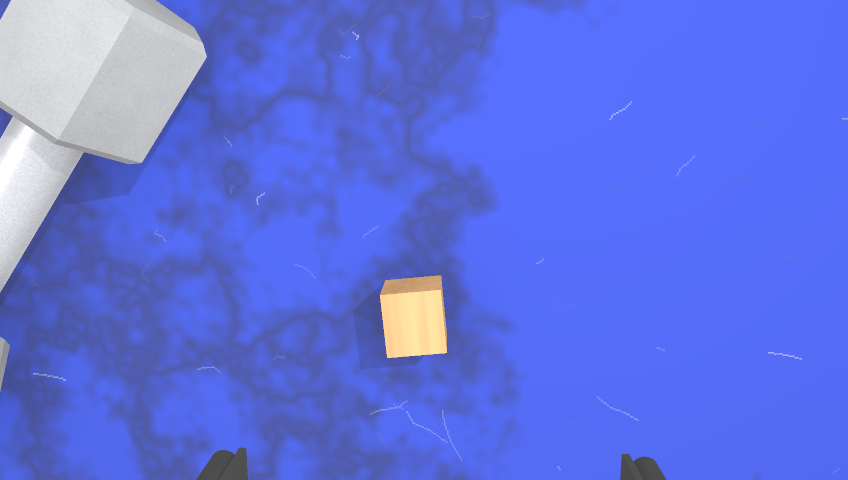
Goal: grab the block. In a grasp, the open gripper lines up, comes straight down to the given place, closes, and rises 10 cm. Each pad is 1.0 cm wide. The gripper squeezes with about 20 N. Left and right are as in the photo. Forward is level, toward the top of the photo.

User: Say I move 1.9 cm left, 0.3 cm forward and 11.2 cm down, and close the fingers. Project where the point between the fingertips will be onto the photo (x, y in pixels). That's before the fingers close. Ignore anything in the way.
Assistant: [389, 312]

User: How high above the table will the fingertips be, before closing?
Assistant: 0.8 cm

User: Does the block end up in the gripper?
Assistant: Yes
